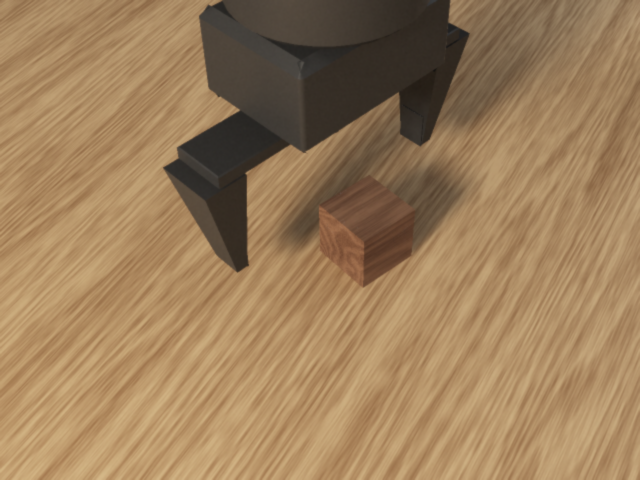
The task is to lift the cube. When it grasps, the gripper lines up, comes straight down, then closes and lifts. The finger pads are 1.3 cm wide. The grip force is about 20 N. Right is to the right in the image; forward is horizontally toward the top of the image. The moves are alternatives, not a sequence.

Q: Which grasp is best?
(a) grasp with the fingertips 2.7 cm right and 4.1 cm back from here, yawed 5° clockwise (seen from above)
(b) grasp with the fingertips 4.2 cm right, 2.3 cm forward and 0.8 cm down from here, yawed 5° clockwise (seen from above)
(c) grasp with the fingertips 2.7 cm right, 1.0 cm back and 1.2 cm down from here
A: (c)
